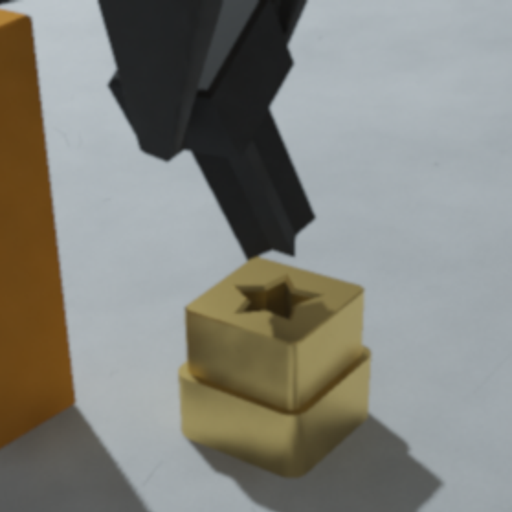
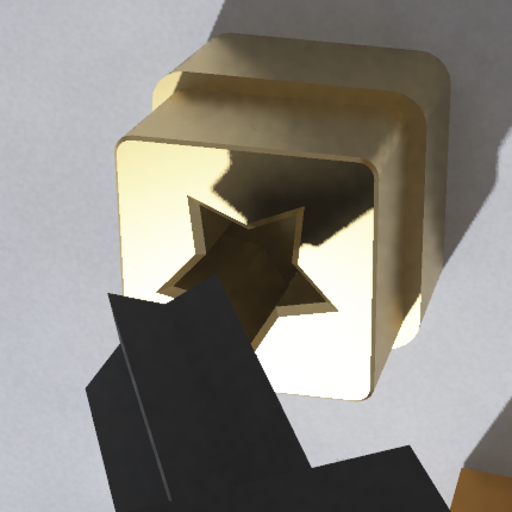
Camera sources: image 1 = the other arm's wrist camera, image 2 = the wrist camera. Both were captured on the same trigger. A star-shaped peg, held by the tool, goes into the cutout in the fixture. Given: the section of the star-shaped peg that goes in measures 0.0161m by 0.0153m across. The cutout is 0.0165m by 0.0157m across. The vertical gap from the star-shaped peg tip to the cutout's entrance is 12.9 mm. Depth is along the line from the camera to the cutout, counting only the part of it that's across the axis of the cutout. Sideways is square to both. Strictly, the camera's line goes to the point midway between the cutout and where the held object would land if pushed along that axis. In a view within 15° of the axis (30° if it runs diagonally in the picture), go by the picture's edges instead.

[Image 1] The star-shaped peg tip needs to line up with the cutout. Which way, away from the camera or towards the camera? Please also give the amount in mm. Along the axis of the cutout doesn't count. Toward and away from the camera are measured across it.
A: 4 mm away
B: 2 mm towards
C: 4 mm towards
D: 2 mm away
C

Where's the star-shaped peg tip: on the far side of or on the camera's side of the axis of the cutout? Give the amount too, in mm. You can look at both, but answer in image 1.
Far side, 4 mm

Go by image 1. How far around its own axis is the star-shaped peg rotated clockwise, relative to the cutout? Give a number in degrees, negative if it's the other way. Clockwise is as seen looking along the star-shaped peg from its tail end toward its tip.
-4

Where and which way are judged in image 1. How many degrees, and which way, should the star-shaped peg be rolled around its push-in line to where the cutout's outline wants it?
4° clockwise.

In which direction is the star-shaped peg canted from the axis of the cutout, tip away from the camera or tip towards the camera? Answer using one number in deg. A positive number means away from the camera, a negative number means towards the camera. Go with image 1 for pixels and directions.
25

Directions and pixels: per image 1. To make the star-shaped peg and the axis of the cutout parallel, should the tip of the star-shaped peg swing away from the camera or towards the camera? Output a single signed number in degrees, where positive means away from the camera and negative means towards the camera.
-25
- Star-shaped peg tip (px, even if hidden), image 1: (276, 233)
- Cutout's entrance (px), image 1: (273, 297)
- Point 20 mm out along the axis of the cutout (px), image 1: (273, 211)
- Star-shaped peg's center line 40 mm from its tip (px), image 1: (217, 108)
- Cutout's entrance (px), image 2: (246, 274)
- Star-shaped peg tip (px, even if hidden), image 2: (168, 343)
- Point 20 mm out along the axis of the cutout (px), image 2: (179, 369)
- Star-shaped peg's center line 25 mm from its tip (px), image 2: (221, 484)
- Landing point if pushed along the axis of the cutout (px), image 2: (212, 285)
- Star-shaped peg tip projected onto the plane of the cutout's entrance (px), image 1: (276, 287)

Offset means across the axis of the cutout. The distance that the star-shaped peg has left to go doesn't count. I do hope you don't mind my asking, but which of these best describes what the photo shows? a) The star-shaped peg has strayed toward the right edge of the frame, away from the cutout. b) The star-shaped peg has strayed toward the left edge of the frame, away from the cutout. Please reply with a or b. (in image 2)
b

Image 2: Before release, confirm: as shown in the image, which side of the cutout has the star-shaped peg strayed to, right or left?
Left
